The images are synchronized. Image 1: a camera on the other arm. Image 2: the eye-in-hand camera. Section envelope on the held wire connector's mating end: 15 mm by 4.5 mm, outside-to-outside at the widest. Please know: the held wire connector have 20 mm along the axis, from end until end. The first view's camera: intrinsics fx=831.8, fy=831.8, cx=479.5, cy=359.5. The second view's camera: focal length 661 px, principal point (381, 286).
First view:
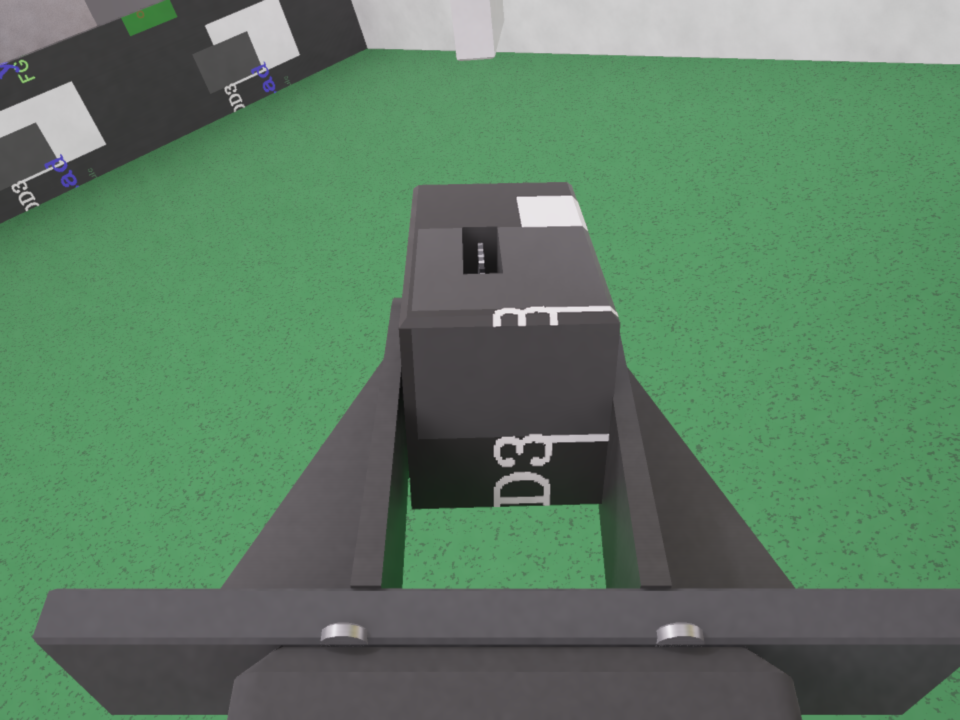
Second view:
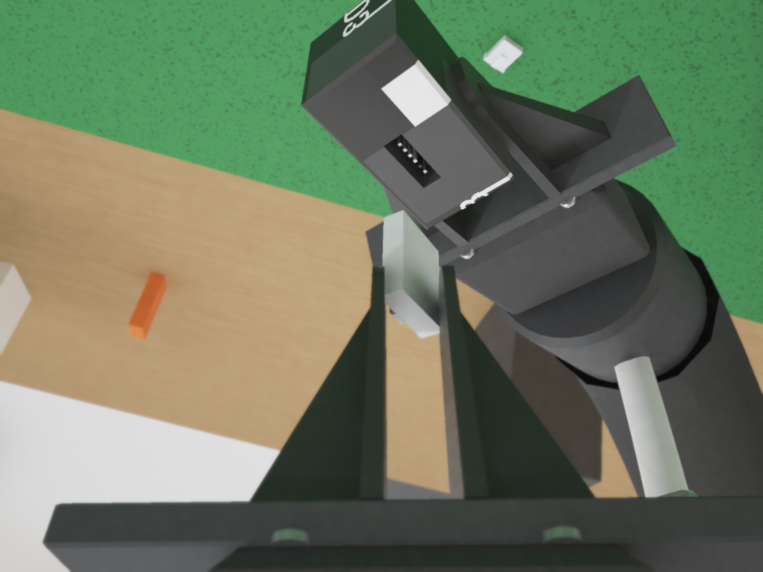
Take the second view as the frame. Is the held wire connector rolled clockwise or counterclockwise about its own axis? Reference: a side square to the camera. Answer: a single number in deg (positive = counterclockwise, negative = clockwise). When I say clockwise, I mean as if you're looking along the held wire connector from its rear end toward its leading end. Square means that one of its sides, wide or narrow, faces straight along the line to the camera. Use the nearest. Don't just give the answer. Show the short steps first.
Across its leading end, its midline runs from (402, 237) to (421, 230)
Square to the camera, that would run from (401, 234) to (422, 233)
So it's rolled about 29° counterclockwise
So: 29

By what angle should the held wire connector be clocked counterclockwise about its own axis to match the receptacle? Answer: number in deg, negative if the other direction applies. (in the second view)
8

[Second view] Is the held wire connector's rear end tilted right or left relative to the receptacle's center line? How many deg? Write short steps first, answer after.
Leading end at (411, 234)
10 mm back along its center line: (412, 272)
If it were straight, that would be at (413, 268)
The difference has a component of 1.5 px left
At about 5.09 px/mm, that's 1.5 / 5.09 = 0.3 mm
Its rear end leans asin(0.3 / 10) = 2° that way, so its leading end points right
So: Left, 2°

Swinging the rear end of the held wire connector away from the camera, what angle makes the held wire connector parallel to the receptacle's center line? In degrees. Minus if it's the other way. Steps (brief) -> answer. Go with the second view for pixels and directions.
If it were straight, the held wire connector would be seen about 43° from end-on
It's seen about 50° from end-on
Its rear end leans 50 - 43 = 7° away from the camera, so its leading end points toward the camera
So: -7

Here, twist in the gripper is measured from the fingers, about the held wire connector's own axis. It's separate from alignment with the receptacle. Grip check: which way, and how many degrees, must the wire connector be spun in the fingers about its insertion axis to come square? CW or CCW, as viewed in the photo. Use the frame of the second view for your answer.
CW 30°

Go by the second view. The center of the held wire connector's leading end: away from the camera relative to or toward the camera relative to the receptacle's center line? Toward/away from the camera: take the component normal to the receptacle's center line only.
Toward

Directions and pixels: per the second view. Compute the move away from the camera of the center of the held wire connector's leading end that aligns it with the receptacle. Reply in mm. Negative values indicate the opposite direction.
2.1

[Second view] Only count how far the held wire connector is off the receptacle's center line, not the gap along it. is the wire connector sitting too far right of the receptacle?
no

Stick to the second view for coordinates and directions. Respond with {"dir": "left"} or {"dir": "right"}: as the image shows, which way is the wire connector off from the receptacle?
{"dir": "left"}
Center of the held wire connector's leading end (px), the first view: (482, 41)
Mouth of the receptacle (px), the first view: (481, 249)
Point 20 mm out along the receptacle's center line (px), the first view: (479, 104)
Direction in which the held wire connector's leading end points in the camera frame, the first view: [0.10, 0.79, 0.60]
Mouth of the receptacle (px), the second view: (412, 162)
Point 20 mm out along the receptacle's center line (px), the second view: (415, 218)
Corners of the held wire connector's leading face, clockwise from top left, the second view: (383, 216), (403, 208), (438, 250), (419, 256)
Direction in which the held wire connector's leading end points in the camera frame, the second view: [0.02, -0.81, 0.58]
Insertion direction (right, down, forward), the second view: [0.00, -0.73, 0.68]
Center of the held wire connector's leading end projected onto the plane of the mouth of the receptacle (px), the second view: (408, 154)
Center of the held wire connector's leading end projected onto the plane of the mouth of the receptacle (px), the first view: (483, 242)

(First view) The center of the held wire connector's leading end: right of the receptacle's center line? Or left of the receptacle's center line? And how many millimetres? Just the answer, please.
Right, 0.4 mm
